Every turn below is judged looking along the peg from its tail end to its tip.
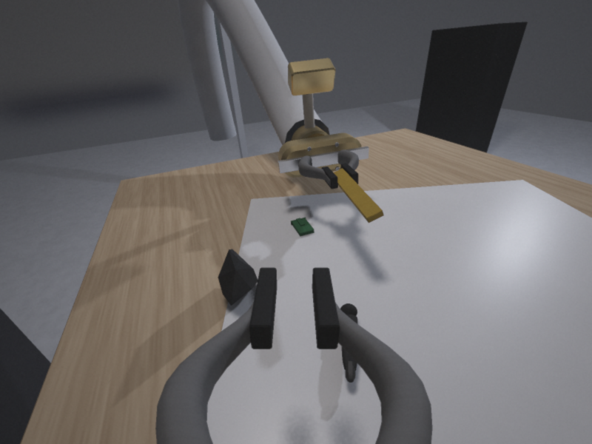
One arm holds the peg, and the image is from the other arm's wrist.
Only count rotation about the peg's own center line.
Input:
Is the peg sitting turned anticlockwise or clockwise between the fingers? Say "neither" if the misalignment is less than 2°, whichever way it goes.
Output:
clockwise
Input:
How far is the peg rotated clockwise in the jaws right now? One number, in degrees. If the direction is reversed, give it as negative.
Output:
19
